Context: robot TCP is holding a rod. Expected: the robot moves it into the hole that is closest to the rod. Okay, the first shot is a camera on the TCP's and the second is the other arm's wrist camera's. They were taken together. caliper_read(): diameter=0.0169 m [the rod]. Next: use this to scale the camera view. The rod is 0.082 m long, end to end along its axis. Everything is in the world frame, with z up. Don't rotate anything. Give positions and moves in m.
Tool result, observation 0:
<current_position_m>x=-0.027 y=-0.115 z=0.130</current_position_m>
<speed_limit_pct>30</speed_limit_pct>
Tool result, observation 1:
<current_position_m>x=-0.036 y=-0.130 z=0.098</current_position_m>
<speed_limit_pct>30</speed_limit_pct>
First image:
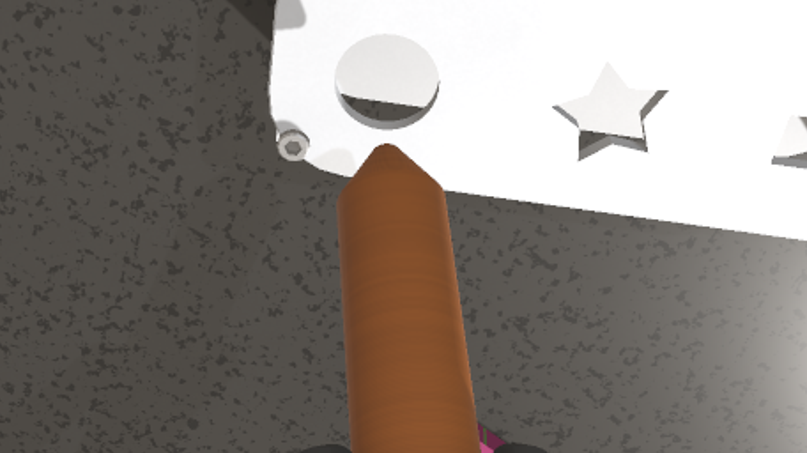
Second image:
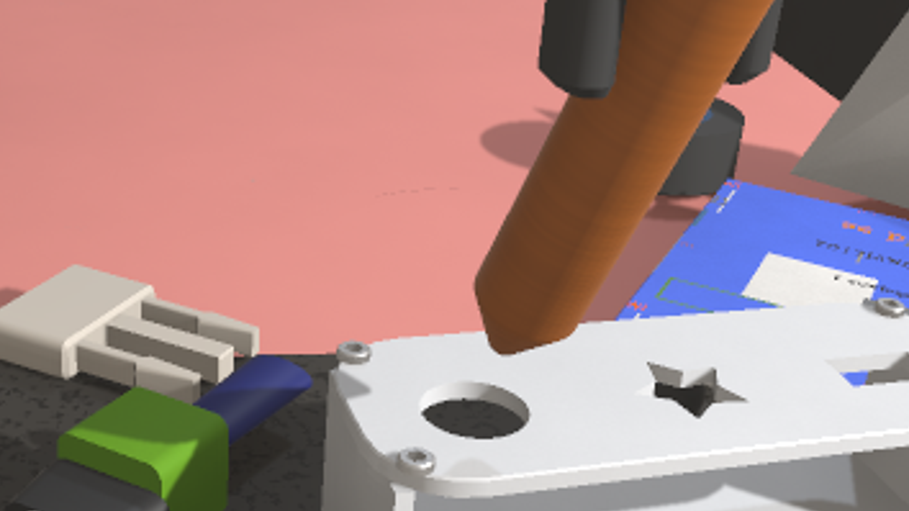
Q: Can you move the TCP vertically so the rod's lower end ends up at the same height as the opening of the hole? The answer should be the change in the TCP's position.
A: x=0.000 y=0.000 z=-0.014
